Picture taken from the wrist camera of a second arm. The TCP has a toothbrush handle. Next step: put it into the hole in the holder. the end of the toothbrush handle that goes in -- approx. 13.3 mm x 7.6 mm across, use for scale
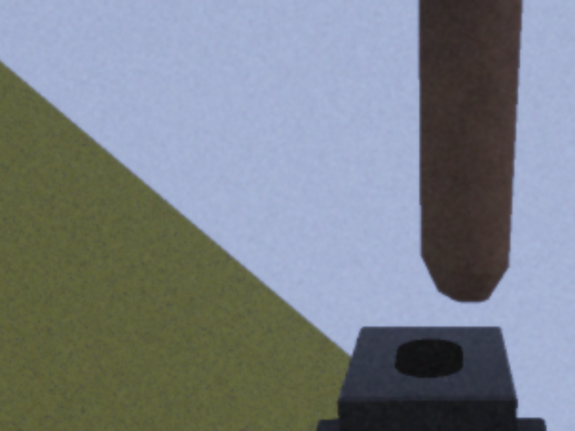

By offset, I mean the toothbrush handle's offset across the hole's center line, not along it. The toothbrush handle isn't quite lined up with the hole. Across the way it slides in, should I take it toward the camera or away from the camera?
away
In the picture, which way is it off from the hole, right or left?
right
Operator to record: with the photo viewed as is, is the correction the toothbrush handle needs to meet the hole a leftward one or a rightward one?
Leftward
